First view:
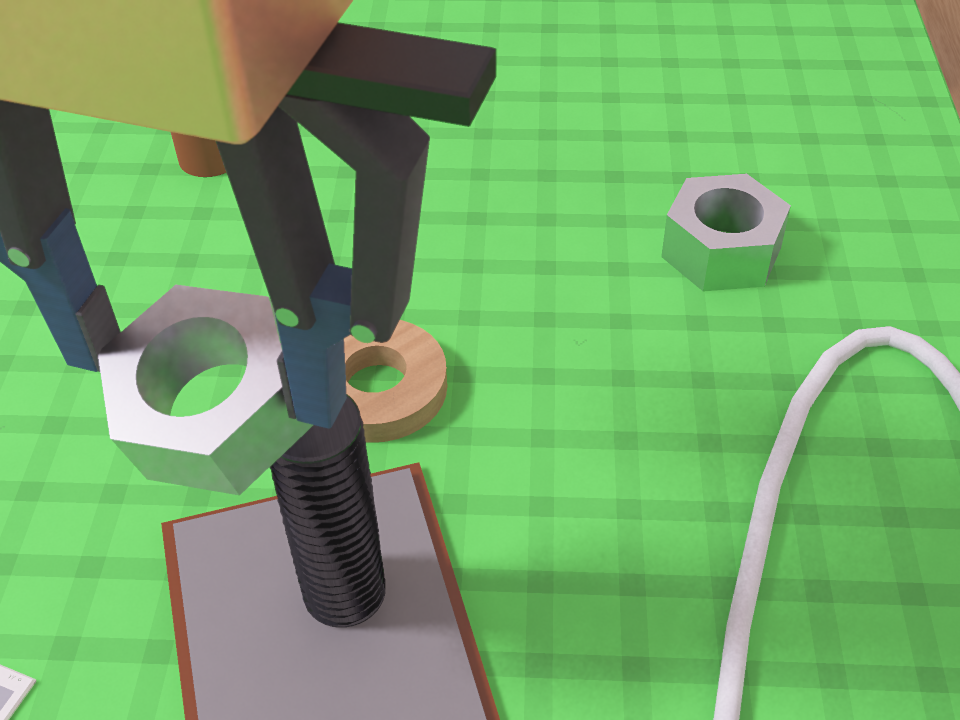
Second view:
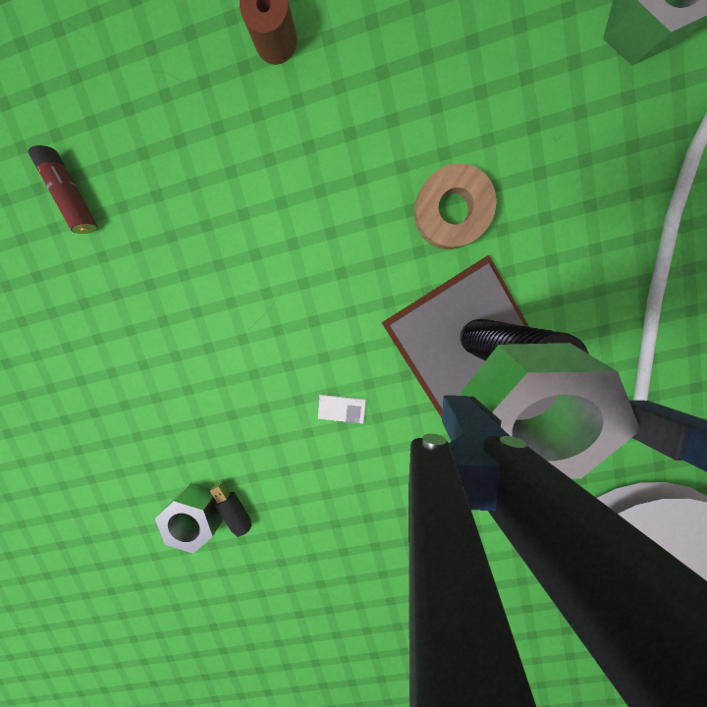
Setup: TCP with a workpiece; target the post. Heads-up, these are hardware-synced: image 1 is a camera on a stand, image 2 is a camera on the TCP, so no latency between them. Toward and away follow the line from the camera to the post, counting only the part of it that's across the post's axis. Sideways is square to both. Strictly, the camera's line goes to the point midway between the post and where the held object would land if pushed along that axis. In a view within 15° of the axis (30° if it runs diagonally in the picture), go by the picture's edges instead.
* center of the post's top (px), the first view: [311, 420]
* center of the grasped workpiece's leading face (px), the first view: [222, 411]
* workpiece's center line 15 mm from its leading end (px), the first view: [200, 378]
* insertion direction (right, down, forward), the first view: [0.02, 0.67, 0.74]
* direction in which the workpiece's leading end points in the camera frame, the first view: [0.13, 0.50, 0.85]
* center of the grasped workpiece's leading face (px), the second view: [523, 392]
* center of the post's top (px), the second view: [558, 363]
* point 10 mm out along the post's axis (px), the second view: [578, 370]
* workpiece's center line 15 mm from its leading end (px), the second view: [546, 418]
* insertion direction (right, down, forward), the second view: [0.06, -0.17, 0.98]
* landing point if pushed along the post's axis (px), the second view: [511, 385]
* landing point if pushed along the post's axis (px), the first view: [228, 433]

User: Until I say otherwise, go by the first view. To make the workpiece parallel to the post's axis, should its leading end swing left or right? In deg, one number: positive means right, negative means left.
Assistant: -10

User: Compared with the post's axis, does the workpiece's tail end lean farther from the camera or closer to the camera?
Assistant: closer

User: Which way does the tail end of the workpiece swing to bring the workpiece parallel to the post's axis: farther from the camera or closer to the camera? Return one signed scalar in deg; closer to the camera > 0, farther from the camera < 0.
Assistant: -9
